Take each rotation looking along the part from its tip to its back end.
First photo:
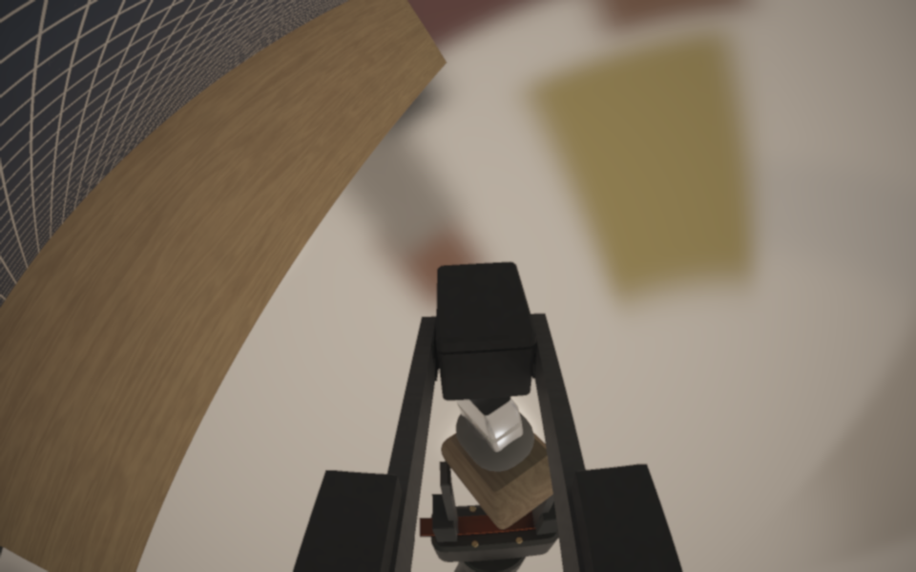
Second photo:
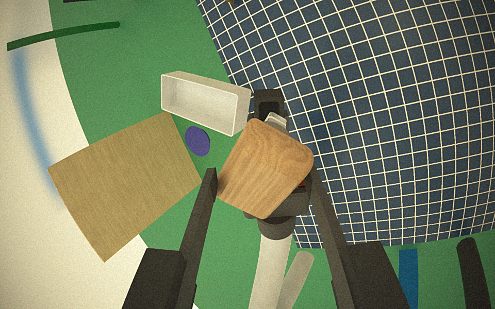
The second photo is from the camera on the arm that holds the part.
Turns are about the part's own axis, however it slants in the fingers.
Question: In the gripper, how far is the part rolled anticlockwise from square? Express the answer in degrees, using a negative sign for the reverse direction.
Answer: +30
